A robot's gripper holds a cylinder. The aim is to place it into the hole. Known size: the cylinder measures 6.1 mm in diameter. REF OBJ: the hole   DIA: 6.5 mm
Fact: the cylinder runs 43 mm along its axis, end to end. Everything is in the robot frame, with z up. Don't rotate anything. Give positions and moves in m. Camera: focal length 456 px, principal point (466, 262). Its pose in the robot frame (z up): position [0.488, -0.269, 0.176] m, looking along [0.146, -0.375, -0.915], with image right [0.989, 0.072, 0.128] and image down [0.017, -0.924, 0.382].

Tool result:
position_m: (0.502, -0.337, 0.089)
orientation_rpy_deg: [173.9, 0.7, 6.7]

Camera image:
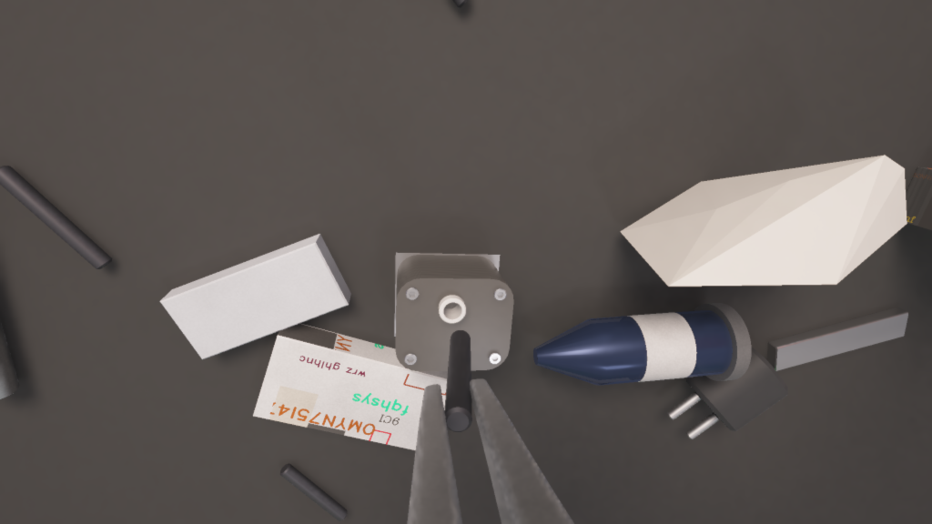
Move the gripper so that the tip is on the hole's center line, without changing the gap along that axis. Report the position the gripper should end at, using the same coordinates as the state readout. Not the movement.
(0.502, -0.337, 0.089)
